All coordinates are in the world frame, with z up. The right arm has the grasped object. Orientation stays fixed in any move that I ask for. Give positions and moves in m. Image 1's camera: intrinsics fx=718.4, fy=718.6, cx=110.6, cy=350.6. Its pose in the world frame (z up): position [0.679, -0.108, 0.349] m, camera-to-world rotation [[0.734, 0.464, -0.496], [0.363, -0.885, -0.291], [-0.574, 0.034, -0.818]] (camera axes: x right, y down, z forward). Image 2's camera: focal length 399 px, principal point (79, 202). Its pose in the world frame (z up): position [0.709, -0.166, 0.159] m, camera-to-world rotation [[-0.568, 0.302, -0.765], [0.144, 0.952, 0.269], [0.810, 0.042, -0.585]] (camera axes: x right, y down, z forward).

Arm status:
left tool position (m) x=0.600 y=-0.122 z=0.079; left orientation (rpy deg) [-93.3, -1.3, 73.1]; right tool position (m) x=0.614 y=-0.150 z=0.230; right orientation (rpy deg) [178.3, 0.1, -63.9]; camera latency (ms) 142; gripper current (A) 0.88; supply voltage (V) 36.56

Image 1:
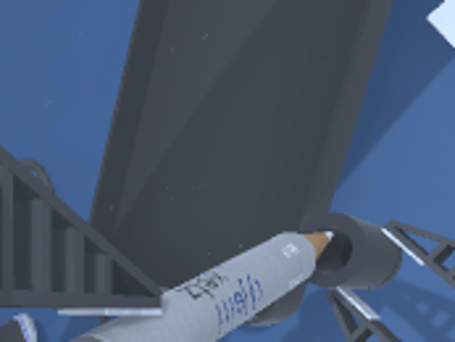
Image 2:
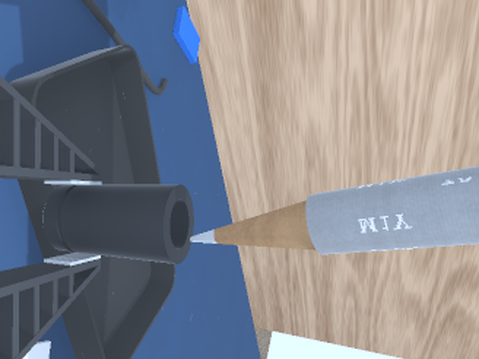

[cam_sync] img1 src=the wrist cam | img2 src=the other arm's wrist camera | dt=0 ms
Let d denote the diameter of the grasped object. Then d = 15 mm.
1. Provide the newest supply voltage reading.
36.56 V

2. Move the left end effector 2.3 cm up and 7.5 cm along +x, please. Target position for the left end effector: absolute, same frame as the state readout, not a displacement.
x=0.675 y=-0.122 z=0.102

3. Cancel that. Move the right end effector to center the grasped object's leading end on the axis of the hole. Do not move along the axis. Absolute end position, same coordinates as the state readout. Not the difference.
x=0.615 y=-0.155 z=0.230
